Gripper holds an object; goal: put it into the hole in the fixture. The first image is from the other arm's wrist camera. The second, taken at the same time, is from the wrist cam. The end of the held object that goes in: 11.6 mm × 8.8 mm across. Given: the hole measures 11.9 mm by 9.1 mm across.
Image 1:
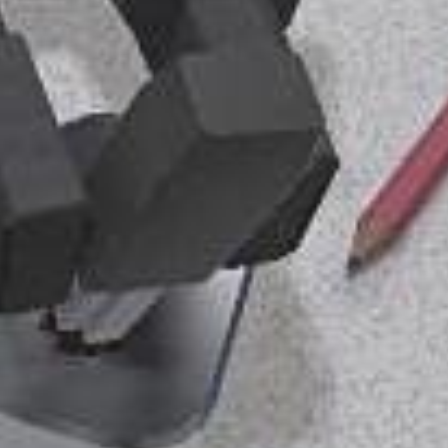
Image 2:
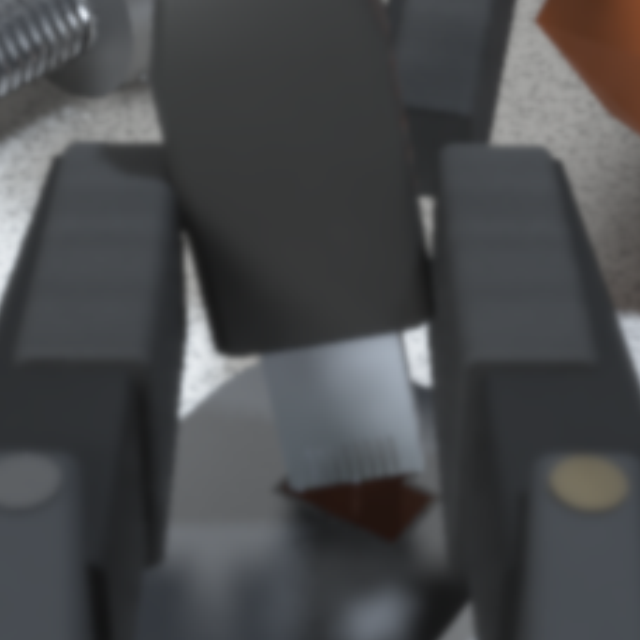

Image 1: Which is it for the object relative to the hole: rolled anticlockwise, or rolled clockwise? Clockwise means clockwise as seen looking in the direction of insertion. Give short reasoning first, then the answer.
Across its tip, its midline runs from [82, 278] to [99, 334]
Matched to the hole, that would run from [100, 281] to [82, 331]
So it's rolled about 34° anticlockwise
Final answer: anticlockwise
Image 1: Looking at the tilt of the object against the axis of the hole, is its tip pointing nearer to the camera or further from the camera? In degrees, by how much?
further, 2°
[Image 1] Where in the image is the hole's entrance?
[86, 321]
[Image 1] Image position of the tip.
[91, 306]
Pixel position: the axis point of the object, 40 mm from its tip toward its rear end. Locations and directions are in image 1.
[228, 124]
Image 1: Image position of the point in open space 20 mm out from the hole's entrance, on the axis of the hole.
[109, 231]
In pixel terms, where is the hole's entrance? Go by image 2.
[356, 493]
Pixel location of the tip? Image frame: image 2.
[357, 460]
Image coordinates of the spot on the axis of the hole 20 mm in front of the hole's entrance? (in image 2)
[362, 311]
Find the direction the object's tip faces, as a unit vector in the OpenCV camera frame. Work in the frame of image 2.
[0.18, 0.89, 0.42]
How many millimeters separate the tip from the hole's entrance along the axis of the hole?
3.9 mm
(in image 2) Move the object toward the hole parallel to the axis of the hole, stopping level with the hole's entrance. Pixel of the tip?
[356, 492]
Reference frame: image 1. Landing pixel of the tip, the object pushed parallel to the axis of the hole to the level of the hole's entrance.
[87, 322]
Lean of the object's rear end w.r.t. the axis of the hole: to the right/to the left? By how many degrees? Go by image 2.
left, 11°
